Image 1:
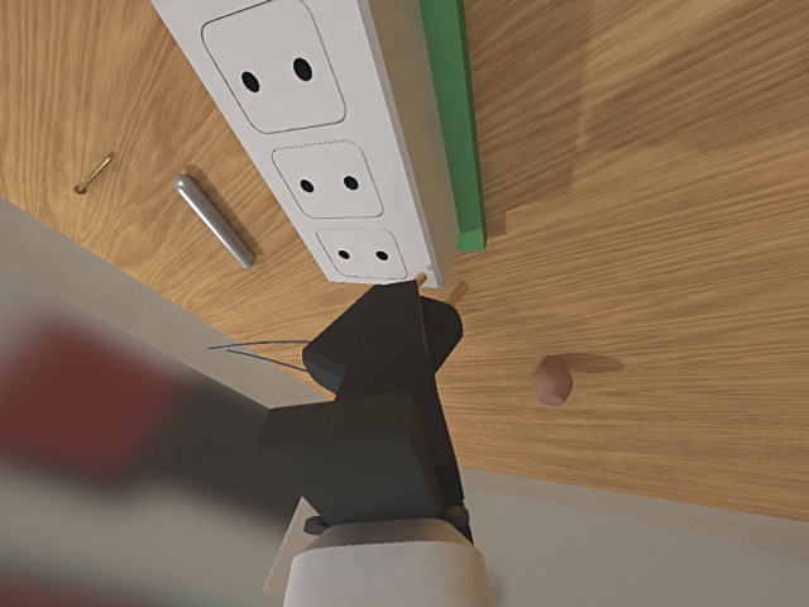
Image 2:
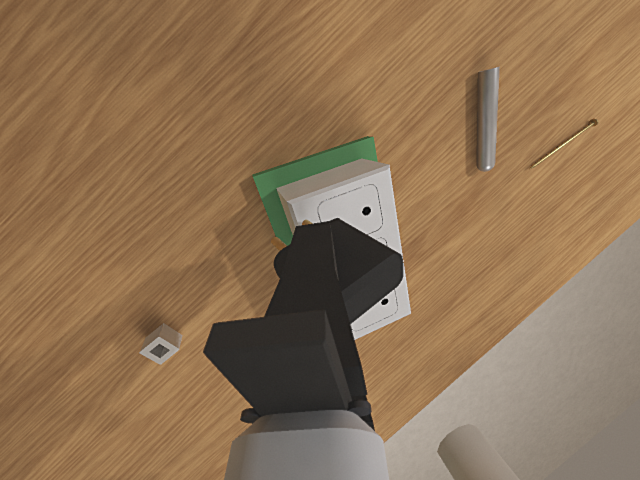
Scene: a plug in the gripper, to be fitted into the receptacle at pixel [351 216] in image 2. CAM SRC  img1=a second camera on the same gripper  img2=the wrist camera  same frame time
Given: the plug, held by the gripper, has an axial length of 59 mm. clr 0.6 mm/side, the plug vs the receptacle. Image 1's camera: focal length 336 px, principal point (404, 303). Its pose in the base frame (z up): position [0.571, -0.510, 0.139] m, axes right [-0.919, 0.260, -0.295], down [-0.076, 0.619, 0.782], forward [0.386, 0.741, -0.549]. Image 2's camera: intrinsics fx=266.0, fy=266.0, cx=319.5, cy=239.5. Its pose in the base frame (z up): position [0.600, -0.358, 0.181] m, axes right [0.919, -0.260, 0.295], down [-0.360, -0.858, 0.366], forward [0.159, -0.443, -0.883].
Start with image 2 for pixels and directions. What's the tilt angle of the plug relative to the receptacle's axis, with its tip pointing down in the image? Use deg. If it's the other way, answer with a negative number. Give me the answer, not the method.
-7
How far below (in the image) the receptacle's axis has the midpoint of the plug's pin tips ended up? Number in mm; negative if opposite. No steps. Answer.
2.8
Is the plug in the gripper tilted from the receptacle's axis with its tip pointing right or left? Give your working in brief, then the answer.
Tip at (290, 231)
50 mm back along its center line: (354, 282)
If it were straight, that would be at (317, 278)
The difference has a component of 39.8 px right
At about 2.55 px/mm, that's 39.8 / 2.55 = 15.6 mm
Its tail end leans asin(15.6 / 50) = 18° that way, so its tip points left
Answer: Left
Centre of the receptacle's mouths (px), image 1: (362, 255)
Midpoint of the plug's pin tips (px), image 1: (443, 280)
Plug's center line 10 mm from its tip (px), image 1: (430, 294)
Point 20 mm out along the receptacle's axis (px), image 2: (367, 228)
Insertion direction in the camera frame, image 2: [-0.30, -0.37, 0.88]
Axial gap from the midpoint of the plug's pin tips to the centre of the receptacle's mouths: 5.6 mm
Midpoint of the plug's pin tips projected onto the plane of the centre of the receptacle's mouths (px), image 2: (288, 227)
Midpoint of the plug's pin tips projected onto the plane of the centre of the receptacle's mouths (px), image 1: (446, 270)
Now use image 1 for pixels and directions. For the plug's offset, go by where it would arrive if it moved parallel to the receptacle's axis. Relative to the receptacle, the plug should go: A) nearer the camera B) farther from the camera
B
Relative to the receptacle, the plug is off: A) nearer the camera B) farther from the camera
A
